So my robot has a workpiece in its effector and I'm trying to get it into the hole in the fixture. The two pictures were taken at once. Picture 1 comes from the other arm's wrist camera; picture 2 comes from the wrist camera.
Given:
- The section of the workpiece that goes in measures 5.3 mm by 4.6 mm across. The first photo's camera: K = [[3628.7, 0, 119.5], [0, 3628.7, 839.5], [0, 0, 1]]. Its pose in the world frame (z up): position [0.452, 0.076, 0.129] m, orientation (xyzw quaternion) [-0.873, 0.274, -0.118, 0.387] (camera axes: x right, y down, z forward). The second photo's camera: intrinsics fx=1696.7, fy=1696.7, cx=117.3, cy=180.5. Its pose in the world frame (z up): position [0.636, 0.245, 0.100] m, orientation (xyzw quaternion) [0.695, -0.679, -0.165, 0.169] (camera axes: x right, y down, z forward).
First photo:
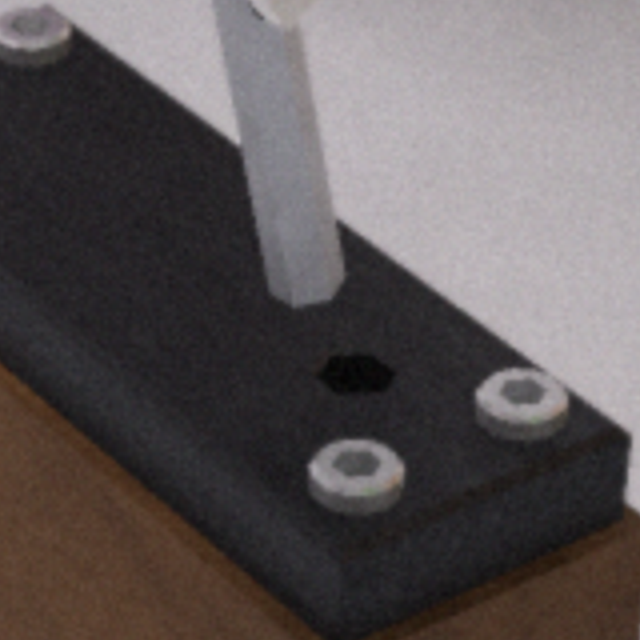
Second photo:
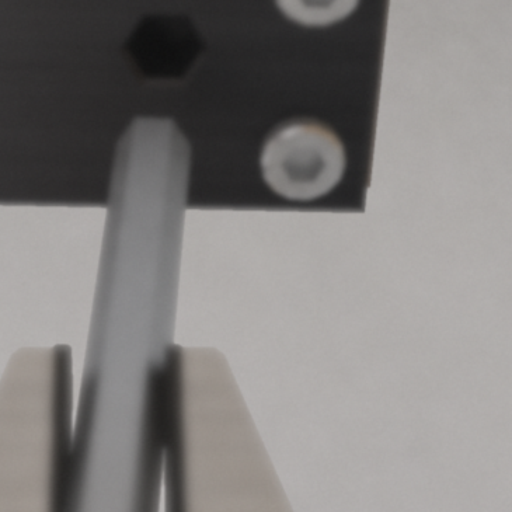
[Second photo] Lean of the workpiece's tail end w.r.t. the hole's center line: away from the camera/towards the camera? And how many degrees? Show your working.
If it were straight, the workpiece would be seen about 26° from end-on
It's seen about 36° from end-on
Its tail end leans 36 - 26 = 10° away from the camera, so its leading end points towards the camera
So: Away, 10°
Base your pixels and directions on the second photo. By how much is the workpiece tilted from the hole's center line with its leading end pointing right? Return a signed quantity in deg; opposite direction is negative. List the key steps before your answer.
Leading end at [154, 142]
30 mm back along its center line: [118, 442]
If it were straight, that would be at [164, 376]
The difference has a component of 49.9 px left
At about 17.46 px/mm, that's 49.9 / 17.46 = 2.9 mm
Its tail end leans asin(2.9 / 30) = 6° that way, so its leading end points right
So: 6
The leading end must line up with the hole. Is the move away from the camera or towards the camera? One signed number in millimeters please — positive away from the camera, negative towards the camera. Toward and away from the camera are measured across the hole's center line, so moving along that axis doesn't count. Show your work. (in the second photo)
The second photo: leading end at [154, 142], hole at [164, 51]
The first photo: leading end at [308, 288], hole at [356, 369]
Let g be the gap along the axis, d the offset away from the second photo's camera, and s the offset to the right in the second photo
s ≈ -1.1 mm
In the second photo it looks 6.5 mm out along the axis: 0.39 g + 0.92 d + 0.01 s = 6.5
In the first photo it looks 5.4 mm out along the axis: 0.82 g - 0.39 d - 0.41 s = 5.4
Solving: g = 7.8 mm, d = 3.8 mm
So: -3.8
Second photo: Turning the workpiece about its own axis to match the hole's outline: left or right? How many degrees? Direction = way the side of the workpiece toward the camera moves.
Right, 1°
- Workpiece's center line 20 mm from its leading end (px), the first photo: [261, 38]
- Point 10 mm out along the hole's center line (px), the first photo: [361, 248]
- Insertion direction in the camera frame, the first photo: [0.01, 0.74, 0.67]
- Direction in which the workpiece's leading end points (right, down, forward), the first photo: [0.19, 0.71, 0.68]
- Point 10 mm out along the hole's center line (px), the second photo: [168, 107]
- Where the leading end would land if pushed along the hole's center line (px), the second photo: [152, 97]
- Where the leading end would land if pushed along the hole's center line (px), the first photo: [305, 381]
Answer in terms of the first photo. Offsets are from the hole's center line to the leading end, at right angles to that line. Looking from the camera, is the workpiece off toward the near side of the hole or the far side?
Near side
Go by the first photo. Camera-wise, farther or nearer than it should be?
Nearer
